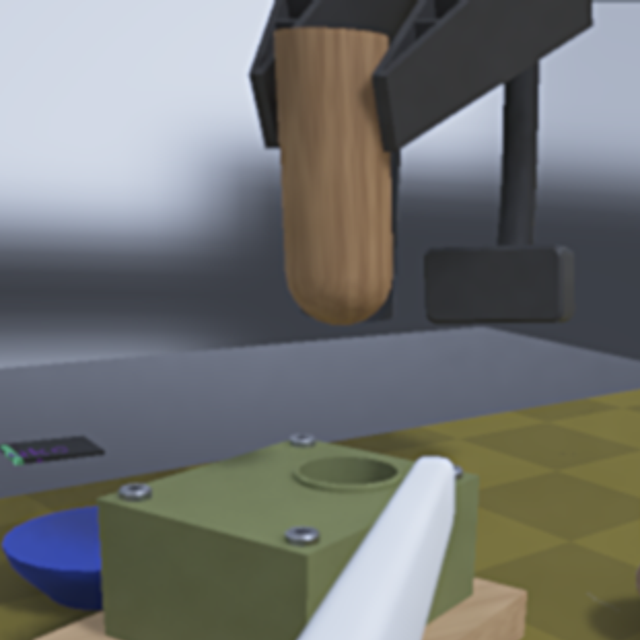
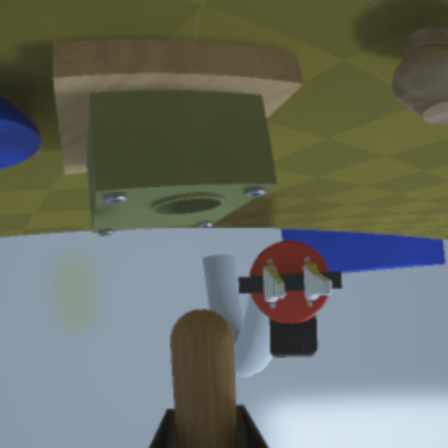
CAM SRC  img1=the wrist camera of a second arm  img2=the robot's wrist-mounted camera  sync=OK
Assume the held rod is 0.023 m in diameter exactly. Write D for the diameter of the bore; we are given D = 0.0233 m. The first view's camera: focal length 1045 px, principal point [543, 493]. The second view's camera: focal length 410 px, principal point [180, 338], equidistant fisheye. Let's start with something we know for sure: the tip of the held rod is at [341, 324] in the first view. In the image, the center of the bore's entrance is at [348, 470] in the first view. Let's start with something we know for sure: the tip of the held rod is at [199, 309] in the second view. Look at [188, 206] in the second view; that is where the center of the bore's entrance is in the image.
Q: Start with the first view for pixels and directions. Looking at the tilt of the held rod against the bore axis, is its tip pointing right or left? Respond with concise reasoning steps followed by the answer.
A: Tip at [341, 324]
50 mm back along its center line: [333, 84]
If it were straight, that would be at [344, 84]
The difference has a component of 11.2 px left
At about 4.89 px/mm, that's 11.2 / 4.89 = 2.3 mm
Its rear end leans asin(2.3 / 50) = 3° that way, so its tip points right
So: Right

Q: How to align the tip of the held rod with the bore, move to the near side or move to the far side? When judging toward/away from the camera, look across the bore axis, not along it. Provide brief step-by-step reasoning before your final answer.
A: The first view: tip at [341, 324], bore at [348, 470]
The second view: tip at [199, 309], bore at [188, 206]
Let g be the gap along the axis, d the offset away from the first view's camera, and s the offset to the right in the first view
s ≈ -2.2 mm
In the first view it looks 32.6 mm out along the axis: 0.96 g + 0.29 d = 32.6
In the second view it looks 36.5 mm out along the axis: 0.98 g - 0.2 d - 0.07 s = 36.5
Solving: g = 35.8 mm, d = -6.2 mm
So: Far side
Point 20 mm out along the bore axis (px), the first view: [350, 388]
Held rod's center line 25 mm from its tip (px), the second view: [203, 377]
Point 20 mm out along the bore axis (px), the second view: [194, 263]
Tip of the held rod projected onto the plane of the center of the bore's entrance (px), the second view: [188, 210]
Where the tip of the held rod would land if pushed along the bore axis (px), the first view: [339, 477]

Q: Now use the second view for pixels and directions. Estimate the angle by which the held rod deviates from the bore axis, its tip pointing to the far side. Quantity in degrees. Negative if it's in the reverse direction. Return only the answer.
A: 0
